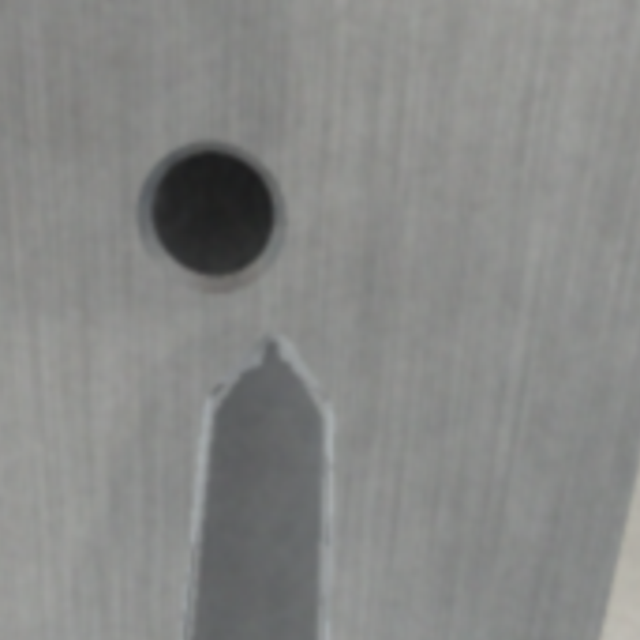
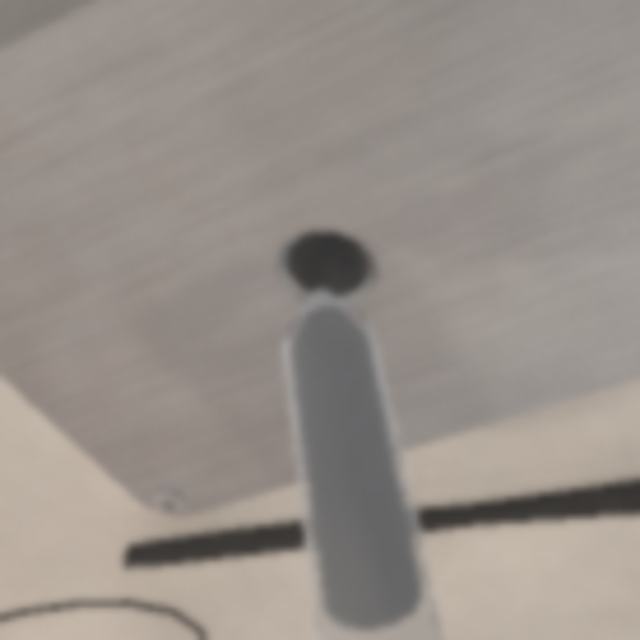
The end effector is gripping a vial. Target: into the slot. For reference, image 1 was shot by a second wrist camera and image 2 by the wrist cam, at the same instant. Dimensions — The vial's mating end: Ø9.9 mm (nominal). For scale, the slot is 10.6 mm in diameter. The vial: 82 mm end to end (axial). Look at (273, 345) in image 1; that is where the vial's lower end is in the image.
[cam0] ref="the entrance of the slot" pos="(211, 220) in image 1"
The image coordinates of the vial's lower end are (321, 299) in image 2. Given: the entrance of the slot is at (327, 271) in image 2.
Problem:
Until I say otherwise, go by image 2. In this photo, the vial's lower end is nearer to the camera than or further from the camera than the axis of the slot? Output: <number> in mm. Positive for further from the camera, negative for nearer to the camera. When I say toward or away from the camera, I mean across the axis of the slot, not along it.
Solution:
-8
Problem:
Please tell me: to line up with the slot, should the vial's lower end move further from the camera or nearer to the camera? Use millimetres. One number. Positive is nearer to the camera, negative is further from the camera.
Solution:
-8
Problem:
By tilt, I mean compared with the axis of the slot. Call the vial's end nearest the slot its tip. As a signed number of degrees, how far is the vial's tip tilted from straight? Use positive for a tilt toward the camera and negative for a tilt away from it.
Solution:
-10°
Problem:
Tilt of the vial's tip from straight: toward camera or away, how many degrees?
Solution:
Away, 10°
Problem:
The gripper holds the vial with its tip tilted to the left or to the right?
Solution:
The tip is tilted to the left.
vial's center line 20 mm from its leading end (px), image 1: (262, 525)
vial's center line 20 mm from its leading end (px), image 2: (340, 410)
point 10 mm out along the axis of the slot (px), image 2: (320, 325)
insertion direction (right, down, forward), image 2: [0.02, -0.79, 0.61]
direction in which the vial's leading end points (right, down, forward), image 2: [-0.17, -0.69, 0.70]
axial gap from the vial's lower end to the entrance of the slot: 14 mm
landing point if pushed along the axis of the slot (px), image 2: (331, 220)
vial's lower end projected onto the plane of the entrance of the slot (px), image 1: (284, 275)
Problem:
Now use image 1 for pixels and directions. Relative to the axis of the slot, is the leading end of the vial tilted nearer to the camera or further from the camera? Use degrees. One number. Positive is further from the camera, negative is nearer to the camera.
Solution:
-13
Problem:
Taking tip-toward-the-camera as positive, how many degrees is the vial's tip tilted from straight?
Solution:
13 degrees
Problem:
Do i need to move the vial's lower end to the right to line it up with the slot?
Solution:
no
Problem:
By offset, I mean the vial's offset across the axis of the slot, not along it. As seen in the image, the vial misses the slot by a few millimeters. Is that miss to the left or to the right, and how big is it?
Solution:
To the right, 7 mm
